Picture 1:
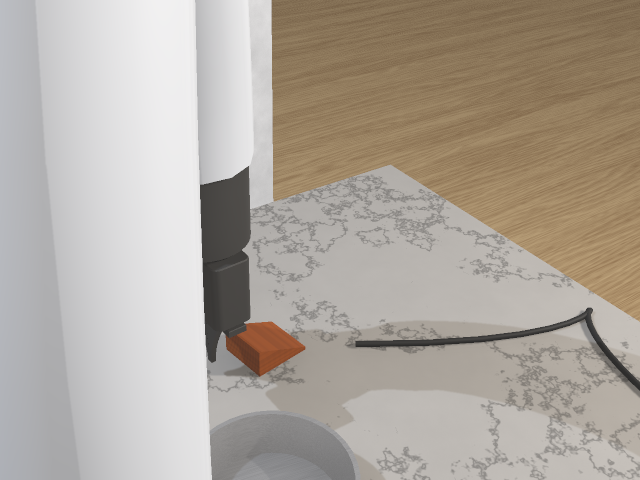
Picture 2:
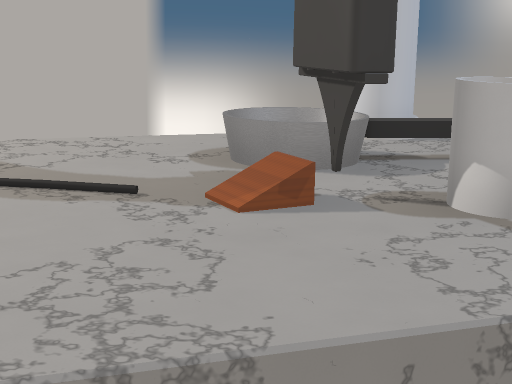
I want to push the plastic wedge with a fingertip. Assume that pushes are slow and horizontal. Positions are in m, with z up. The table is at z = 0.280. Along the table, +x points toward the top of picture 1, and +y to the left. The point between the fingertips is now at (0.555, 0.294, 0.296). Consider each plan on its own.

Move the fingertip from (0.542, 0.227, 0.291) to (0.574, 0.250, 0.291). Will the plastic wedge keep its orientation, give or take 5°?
Yes

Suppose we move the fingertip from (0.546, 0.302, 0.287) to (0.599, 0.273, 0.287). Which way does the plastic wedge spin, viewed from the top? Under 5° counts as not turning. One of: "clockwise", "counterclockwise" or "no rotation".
clockwise

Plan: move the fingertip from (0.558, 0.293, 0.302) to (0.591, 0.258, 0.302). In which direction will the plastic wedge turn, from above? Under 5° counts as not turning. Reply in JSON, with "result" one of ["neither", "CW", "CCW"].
{"result": "CW"}

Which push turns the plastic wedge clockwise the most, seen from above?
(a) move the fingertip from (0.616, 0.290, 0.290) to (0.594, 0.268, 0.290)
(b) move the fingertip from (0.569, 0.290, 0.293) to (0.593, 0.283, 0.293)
(b)

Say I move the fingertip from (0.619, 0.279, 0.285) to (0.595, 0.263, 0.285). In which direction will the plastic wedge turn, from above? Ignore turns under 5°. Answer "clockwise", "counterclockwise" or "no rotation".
no rotation

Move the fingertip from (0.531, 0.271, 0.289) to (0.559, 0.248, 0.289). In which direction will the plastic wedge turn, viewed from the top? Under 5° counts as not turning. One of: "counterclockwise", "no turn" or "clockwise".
counterclockwise

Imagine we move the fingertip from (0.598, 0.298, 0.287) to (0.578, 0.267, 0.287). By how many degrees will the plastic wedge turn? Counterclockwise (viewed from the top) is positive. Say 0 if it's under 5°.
26

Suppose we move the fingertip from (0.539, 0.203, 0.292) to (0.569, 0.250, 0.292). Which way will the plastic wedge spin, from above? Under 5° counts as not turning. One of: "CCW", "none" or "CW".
CW

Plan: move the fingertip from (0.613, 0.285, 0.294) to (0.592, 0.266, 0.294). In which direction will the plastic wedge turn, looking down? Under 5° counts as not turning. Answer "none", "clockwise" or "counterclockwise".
none

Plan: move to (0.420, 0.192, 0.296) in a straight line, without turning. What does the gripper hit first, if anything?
The pan

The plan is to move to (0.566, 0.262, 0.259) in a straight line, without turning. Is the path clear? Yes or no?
No
